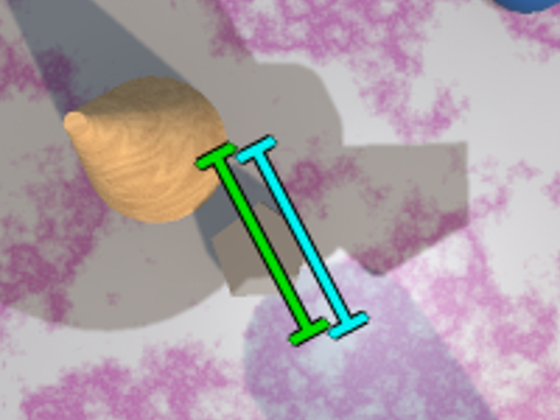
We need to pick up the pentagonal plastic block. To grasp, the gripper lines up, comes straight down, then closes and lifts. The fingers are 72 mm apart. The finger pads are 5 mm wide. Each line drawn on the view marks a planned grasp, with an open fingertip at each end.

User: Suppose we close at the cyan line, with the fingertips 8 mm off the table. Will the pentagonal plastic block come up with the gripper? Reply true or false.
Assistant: false
